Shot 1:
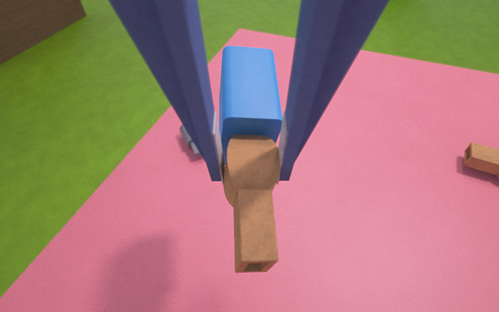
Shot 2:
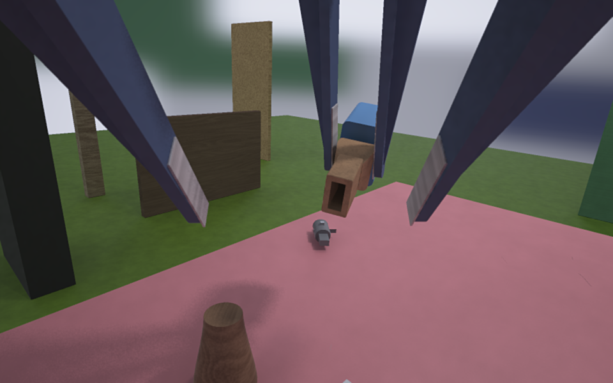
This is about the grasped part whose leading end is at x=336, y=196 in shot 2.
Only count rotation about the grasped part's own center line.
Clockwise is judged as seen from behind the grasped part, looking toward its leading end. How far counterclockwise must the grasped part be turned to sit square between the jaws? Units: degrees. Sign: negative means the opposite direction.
-8
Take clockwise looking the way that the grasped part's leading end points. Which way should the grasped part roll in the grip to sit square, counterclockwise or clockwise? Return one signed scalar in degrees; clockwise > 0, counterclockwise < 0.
8
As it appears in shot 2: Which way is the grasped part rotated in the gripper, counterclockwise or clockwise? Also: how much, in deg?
8° clockwise
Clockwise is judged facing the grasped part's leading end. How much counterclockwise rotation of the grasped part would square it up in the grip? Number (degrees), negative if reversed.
8
